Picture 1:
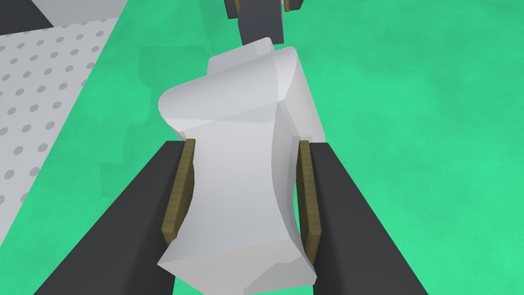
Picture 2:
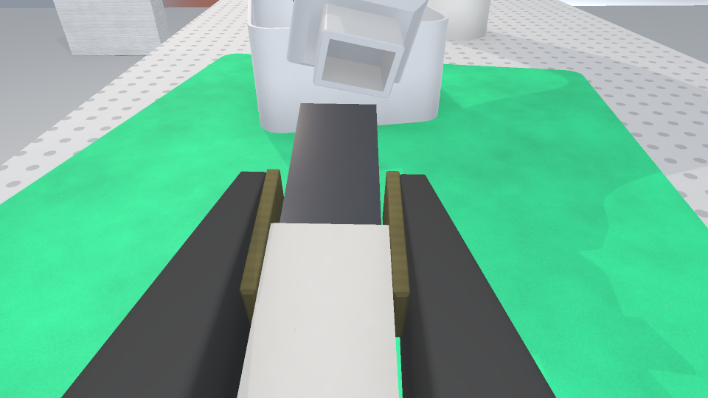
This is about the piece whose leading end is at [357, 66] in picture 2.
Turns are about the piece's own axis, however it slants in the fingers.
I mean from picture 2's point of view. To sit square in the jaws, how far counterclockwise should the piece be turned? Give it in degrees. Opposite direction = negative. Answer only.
21.4

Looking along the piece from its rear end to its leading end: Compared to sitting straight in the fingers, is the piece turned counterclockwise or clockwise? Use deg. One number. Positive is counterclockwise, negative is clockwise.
21.4
